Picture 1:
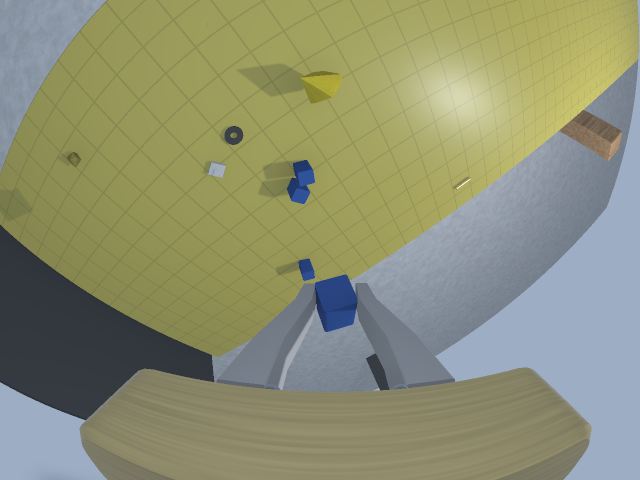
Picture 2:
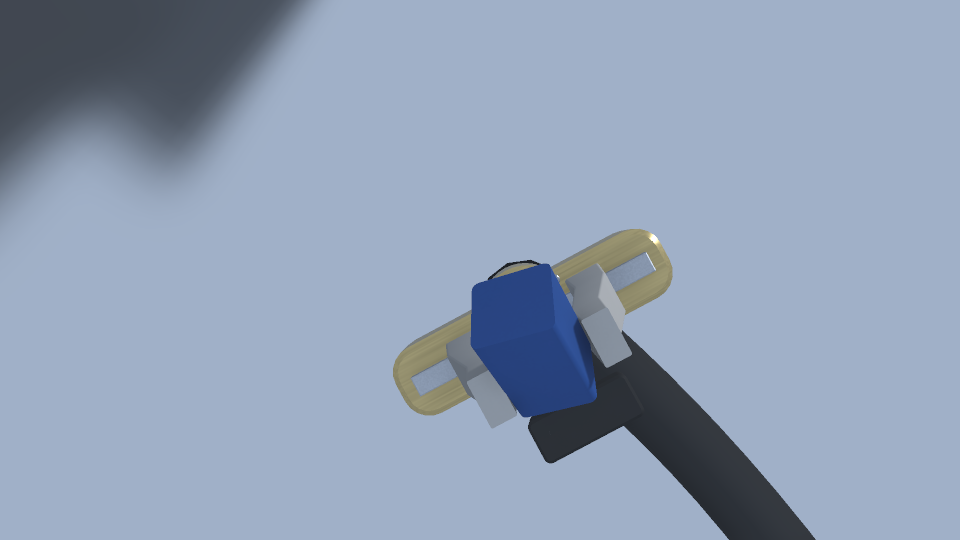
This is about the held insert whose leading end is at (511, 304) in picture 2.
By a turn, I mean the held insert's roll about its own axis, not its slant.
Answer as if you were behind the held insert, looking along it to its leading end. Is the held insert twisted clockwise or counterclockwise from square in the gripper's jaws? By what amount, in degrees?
counterclockwise, 18 degrees

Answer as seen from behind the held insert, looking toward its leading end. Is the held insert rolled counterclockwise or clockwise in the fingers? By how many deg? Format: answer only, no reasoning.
counterclockwise, 18 degrees
